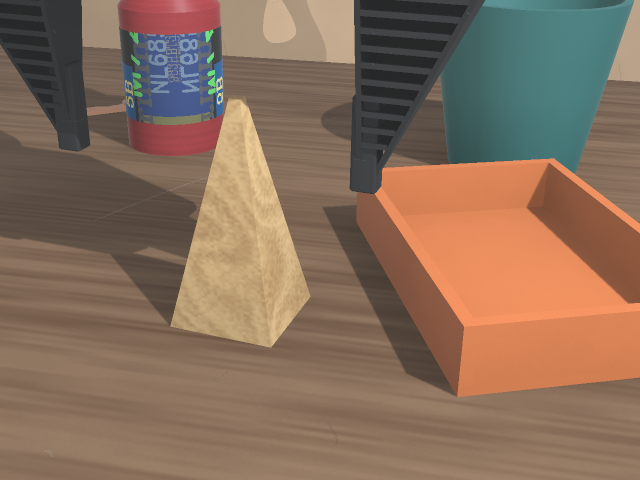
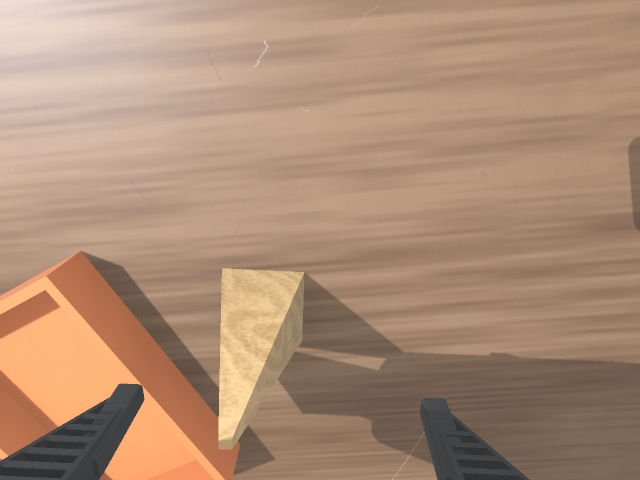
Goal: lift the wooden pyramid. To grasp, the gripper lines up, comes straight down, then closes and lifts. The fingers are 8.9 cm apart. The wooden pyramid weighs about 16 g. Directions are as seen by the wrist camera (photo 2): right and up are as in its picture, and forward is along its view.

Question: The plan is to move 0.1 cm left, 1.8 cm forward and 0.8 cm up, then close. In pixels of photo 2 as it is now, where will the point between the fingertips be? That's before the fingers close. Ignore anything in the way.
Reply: (283, 356)

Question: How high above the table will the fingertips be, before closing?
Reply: 2.3 cm

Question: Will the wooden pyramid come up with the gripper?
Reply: Yes
